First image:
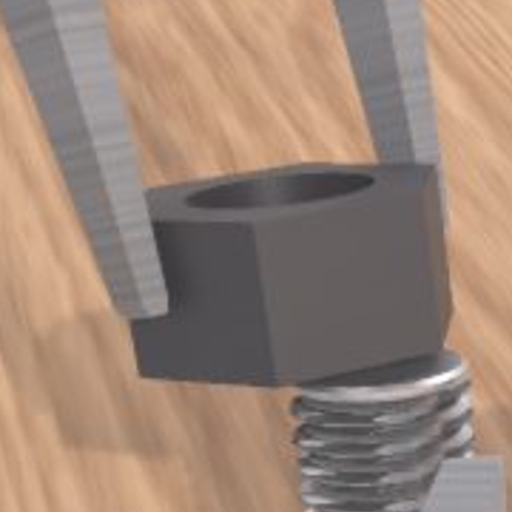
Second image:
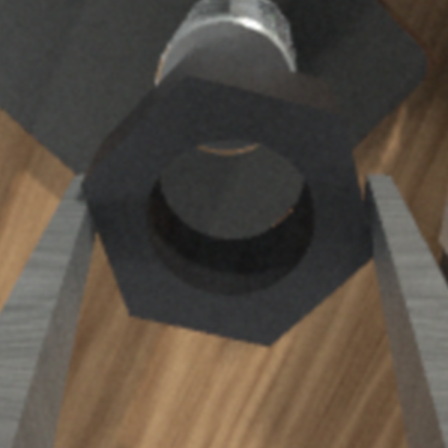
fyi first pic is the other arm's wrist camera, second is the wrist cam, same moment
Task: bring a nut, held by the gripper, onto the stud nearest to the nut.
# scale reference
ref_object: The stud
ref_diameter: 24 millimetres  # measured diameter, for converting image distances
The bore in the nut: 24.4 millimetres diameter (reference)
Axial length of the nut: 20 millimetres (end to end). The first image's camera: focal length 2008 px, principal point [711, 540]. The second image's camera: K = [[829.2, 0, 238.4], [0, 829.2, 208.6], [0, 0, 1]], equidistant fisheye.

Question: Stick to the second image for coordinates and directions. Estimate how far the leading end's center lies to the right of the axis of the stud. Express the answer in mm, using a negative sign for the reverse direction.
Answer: 3.1
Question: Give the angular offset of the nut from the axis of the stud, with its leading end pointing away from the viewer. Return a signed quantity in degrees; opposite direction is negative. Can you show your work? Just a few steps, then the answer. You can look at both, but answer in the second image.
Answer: If it were straight, the nut would be seen about 19° from end-on
It's seen about 20° from end-on
Its tail end leans 20 - 19 = 1° away from the viewer, so its leading end points toward the viewer
=> -1
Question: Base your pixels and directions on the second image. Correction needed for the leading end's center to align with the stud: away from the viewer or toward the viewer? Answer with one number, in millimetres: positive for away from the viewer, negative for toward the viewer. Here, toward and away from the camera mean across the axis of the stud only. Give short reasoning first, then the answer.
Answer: The second image: leading end at [231, 172], stud at [226, 87]
The first image: leading end at [303, 344], stud at [377, 365]
Let g be the gap along the axis, d the offset away from the second image's camera, and s the offset to the right in the second image
s ≈ 3.1 mm
In the second image it looks 13.6 mm out along the axis: 0.22 g + 0.97 d - 0.05 s = 13.6
In the first image it looks 3.5 mm out along the axis: 0.97 g + 0.21 d - 0.12 s = 3.5
Solving: g = 1.0 mm, d = 14.0 mm
=> -14.0
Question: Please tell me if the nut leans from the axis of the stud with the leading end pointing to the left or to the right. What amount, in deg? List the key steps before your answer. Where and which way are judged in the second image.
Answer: Leading end at [231, 172]
20 mm back along its center line: [230, 219]
If it were straight, that would be at [226, 216]
The difference has a component of 4.8 px to the right
At about 6.95 px/mm, that's 4.8 / 6.95 = 0.7 mm
Its tail end leans asin(0.7 / 20) = 2° that way, so its leading end points to the left
=> left, 2°
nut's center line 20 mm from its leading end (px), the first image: [280, 193]
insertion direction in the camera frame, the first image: [0.04, 0.94, 0.33]
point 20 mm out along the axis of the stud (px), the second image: [219, 118]
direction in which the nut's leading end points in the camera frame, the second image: [0.00, -0.38, 0.92]
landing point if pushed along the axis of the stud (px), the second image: [231, 170]
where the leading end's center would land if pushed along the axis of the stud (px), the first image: [303, 350]
